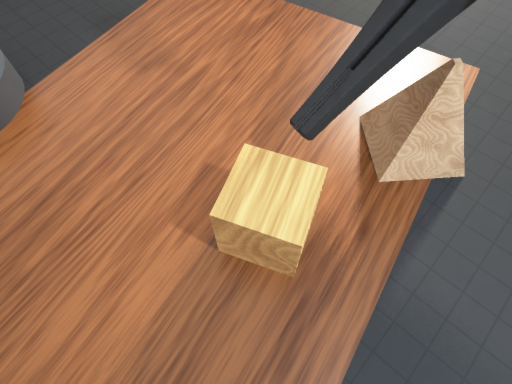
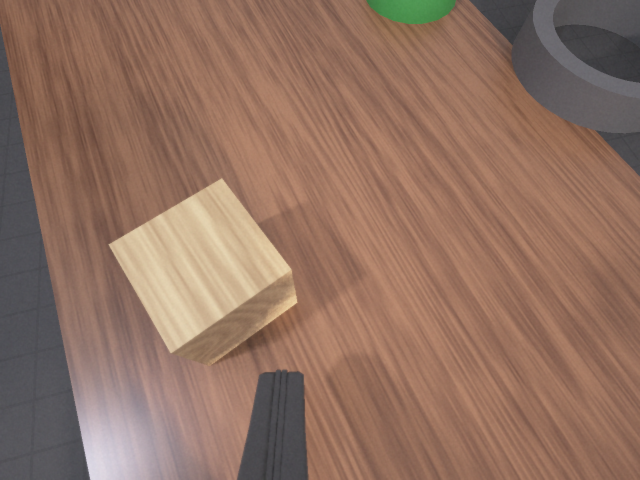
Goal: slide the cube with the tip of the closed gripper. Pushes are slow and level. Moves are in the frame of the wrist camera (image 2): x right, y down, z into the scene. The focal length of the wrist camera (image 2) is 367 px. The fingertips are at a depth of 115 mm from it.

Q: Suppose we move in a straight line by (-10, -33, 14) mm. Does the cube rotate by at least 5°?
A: Yes.
